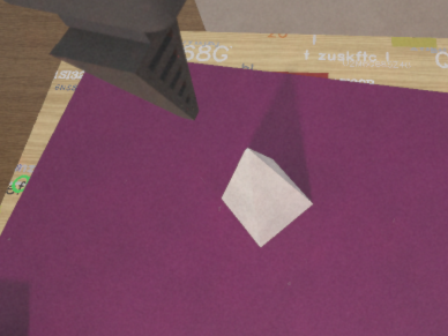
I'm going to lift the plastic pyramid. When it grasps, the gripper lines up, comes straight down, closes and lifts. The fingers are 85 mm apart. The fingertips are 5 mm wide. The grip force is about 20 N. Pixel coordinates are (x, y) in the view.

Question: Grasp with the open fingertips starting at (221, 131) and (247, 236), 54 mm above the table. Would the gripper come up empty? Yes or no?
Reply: Yes
